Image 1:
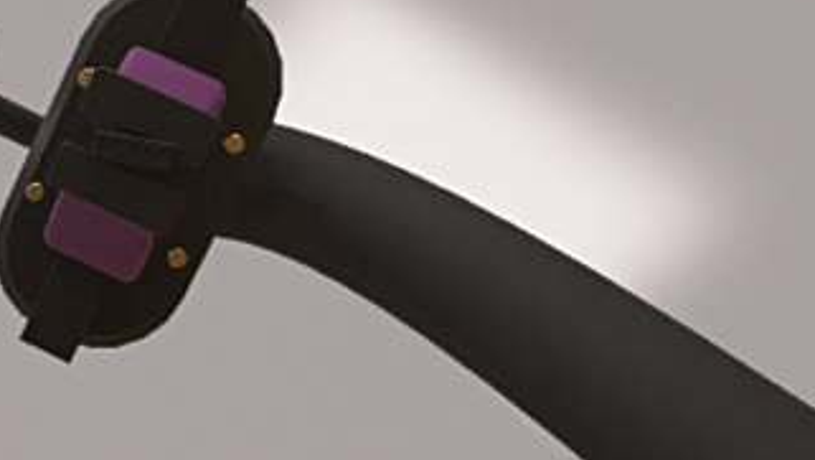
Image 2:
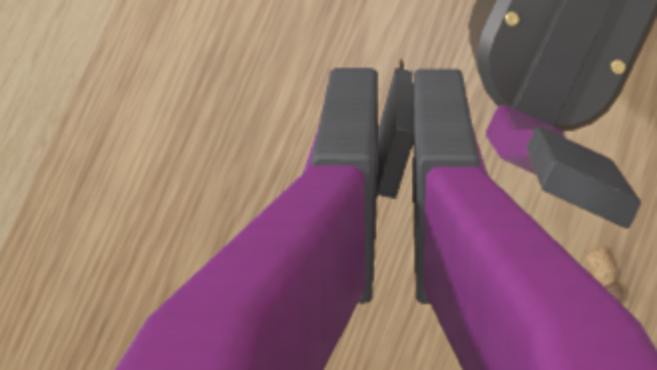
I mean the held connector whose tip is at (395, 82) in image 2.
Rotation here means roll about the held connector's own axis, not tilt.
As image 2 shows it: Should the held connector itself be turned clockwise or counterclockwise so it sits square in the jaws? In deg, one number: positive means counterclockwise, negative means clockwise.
13.9
